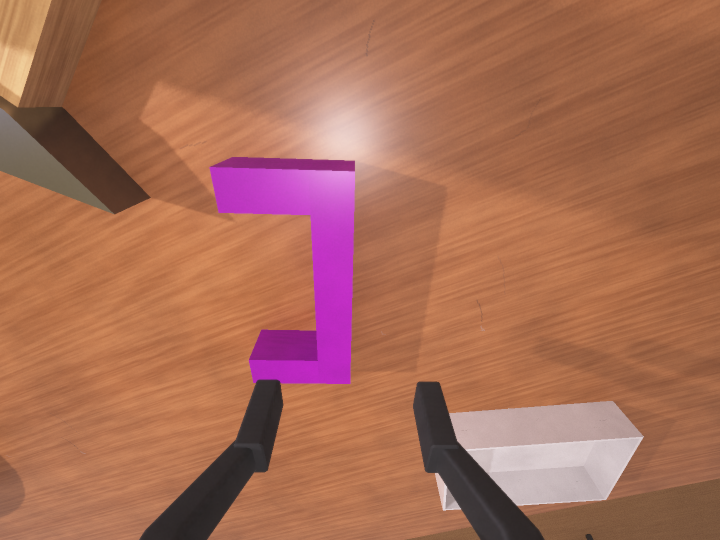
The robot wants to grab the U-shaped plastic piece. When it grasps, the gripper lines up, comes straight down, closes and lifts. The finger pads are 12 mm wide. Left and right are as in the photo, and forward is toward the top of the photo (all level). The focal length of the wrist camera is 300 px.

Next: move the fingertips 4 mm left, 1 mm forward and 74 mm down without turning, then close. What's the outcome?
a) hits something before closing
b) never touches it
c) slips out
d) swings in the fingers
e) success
e
